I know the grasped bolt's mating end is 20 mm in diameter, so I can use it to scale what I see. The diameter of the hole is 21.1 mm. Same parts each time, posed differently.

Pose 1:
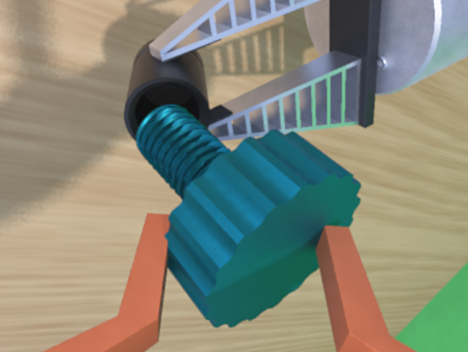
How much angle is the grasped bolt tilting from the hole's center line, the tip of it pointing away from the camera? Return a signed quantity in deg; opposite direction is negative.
-4.9
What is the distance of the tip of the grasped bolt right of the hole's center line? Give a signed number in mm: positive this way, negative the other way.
-1.5
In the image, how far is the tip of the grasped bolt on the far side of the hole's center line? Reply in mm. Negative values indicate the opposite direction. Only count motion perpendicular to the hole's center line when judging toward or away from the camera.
+1.5
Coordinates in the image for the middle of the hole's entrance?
[167, 117]
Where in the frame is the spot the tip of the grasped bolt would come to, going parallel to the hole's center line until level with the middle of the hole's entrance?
[162, 121]
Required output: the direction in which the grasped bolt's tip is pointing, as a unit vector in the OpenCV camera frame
[-0.56, -0.58, 0.59]

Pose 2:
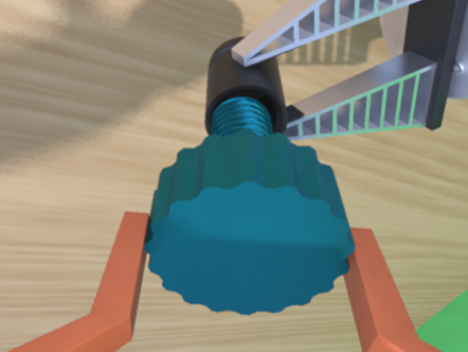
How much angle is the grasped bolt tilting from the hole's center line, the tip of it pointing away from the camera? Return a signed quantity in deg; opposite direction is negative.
+0.4
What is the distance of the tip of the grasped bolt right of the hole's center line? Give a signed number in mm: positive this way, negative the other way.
-1.7
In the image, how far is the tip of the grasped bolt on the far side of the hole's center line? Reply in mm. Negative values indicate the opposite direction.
-1.5
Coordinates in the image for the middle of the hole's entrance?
[245, 121]
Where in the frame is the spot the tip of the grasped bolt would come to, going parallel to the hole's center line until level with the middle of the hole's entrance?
[240, 118]
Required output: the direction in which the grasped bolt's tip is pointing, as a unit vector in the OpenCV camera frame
[0.06, -0.66, 0.75]
